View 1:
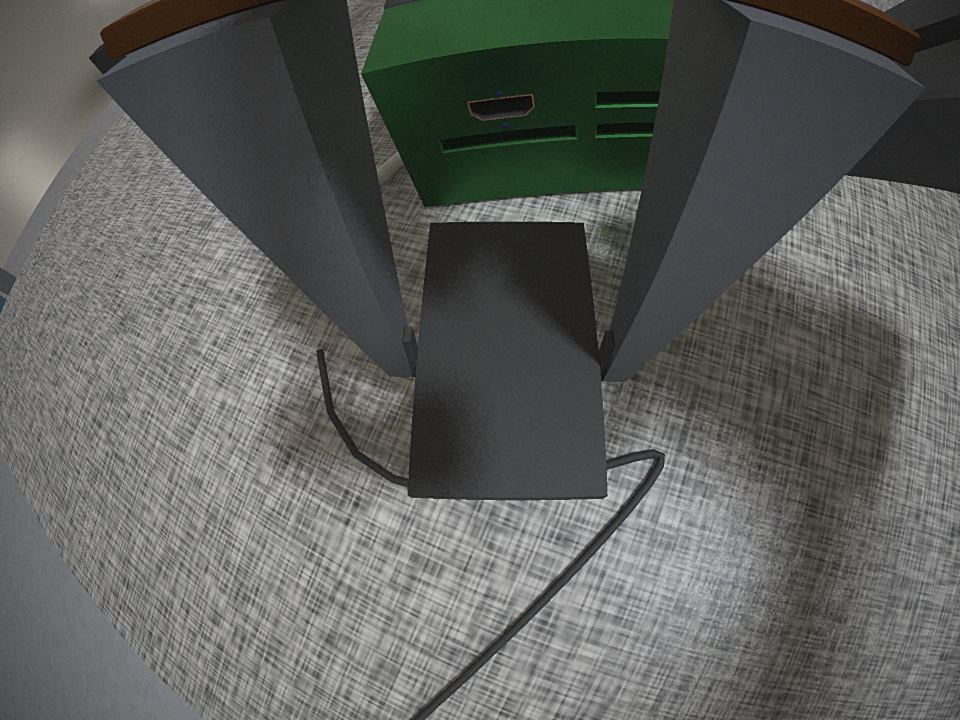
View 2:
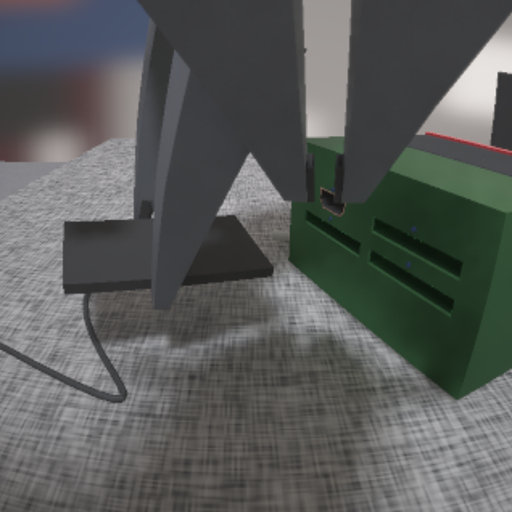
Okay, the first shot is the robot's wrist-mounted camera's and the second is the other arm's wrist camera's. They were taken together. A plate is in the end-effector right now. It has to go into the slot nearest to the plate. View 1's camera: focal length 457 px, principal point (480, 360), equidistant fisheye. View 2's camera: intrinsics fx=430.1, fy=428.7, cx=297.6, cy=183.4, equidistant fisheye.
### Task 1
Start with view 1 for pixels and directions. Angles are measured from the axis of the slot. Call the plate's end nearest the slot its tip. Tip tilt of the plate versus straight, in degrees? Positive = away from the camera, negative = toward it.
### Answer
+3°
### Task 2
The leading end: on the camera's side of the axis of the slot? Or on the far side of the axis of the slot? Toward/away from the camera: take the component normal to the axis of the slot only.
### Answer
Far side
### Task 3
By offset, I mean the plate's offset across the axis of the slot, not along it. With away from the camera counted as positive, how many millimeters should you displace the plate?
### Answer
-1 mm
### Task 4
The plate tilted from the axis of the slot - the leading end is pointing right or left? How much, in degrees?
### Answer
0°
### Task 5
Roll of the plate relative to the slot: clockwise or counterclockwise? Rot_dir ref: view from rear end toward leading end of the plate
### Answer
Clockwise
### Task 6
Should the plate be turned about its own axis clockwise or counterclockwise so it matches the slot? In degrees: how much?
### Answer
8° counterclockwise
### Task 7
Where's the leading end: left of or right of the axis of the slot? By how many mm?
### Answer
1 mm left
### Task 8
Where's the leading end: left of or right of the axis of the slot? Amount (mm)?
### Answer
1 mm left
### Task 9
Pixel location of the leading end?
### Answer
(506, 225)
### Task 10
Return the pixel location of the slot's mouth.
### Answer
(508, 138)
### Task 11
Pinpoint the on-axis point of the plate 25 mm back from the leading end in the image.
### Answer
(507, 293)
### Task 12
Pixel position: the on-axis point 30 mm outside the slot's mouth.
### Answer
(510, 200)
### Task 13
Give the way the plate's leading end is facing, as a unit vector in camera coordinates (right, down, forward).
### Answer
[0.02, -0.92, 0.40]
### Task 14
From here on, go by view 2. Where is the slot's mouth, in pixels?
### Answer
(329, 231)
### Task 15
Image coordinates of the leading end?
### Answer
(252, 243)
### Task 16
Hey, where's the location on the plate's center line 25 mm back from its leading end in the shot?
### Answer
(197, 247)
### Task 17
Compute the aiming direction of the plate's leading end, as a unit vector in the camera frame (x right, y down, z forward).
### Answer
[0.88, -0.02, 0.48]
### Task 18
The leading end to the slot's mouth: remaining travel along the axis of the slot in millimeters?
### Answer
39 mm
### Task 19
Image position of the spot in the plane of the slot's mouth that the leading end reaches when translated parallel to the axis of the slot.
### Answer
(328, 232)
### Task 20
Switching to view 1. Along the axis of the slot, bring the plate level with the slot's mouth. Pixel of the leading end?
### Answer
(504, 140)
